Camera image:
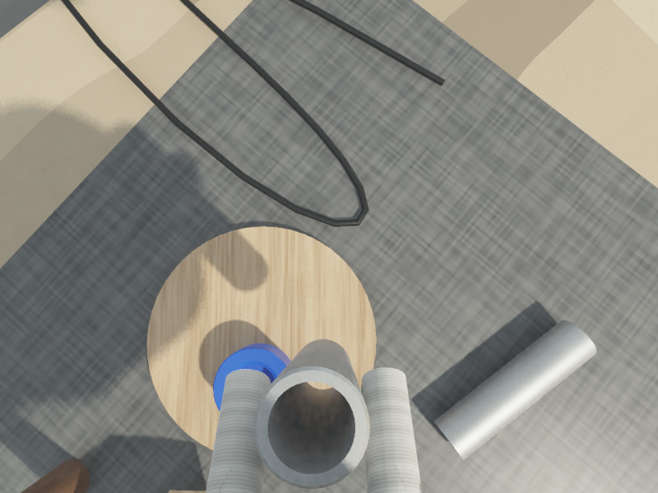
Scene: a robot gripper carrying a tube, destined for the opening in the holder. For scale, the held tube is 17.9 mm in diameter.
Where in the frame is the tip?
[322, 367]

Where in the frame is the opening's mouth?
[252, 388]

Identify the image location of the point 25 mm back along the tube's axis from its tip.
[320, 379]

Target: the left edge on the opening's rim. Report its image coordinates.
[229, 388]

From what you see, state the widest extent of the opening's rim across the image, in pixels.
47 px

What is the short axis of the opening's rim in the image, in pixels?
45 px

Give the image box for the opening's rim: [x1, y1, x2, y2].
[229, 365, 275, 411]

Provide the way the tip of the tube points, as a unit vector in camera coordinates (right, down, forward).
[0.01, 0.16, 0.99]

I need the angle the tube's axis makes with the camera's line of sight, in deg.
7.2°

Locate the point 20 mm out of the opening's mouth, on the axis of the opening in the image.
[241, 400]

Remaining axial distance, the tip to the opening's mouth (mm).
33.6 mm

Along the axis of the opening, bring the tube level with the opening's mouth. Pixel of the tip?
[324, 353]

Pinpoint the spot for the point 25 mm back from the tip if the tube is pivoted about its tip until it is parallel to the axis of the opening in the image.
[320, 384]

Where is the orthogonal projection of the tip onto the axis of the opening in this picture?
[232, 411]

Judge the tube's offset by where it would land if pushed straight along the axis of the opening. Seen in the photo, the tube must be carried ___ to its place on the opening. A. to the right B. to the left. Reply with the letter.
B

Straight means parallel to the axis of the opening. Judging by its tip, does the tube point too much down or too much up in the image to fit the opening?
down

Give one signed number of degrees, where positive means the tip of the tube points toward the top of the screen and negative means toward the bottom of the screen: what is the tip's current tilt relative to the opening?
-2.4

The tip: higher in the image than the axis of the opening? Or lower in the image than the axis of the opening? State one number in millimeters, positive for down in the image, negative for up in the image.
-13.7

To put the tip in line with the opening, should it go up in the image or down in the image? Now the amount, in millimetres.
down, 13.7 mm

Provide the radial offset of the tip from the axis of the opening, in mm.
31.8 mm

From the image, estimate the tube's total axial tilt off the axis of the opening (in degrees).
2.4°
